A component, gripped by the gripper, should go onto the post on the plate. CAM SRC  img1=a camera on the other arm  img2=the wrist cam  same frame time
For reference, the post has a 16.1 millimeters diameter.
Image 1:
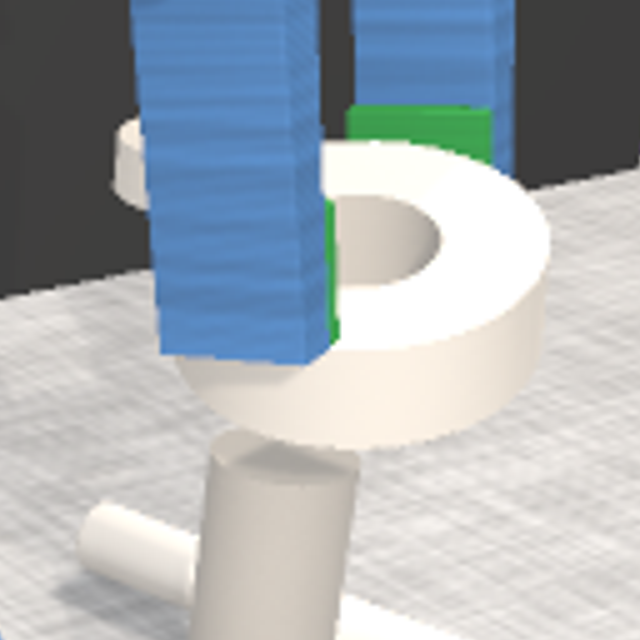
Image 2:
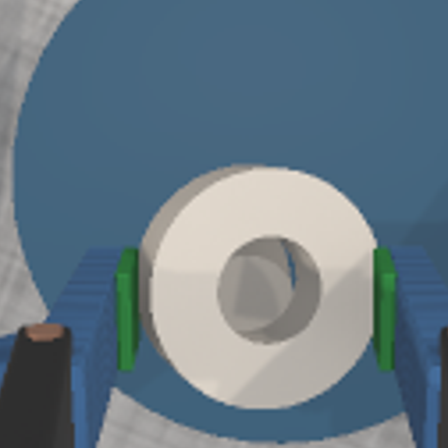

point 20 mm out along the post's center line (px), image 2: [247, 321]
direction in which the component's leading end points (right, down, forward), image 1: [0.15, 0.75, 0.64]
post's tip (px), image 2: [248, 301]
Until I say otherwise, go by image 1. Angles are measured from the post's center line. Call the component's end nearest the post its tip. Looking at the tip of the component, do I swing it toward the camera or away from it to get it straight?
Toward
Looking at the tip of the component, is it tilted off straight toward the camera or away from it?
Away
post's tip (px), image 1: [285, 454]
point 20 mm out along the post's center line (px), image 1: [308, 279]
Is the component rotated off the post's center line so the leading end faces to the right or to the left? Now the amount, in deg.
right, 6°
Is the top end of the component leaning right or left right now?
Left
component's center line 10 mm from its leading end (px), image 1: [356, 260]
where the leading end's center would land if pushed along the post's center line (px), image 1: [336, 469]
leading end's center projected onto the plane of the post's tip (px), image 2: [247, 267]
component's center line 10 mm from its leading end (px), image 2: [265, 288]
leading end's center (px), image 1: [354, 339]
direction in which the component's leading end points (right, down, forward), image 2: [-0.29, -0.10, 0.95]
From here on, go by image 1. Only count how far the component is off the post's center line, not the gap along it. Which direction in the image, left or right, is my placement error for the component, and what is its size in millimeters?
Right, 6 mm
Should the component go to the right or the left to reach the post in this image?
The left
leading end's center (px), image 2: [247, 279]
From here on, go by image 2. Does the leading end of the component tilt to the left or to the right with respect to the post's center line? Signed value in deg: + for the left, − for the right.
17
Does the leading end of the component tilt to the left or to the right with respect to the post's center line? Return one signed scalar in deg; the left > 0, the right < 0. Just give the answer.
17
